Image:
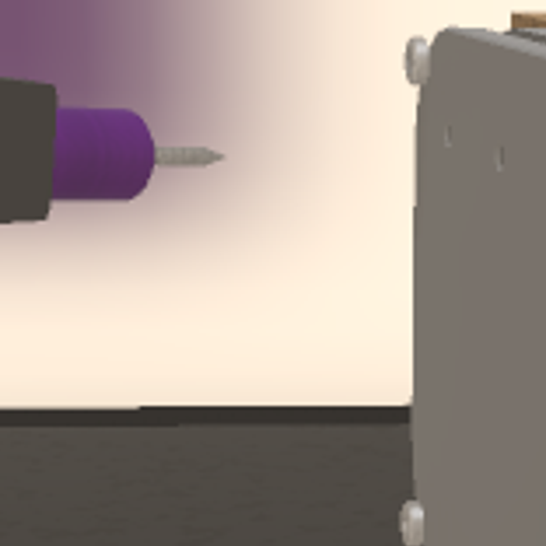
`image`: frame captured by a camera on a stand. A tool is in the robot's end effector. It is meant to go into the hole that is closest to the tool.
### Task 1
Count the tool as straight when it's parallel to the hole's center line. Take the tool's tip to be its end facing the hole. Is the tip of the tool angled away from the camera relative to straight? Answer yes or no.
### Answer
yes
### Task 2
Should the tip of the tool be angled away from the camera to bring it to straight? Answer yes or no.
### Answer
no
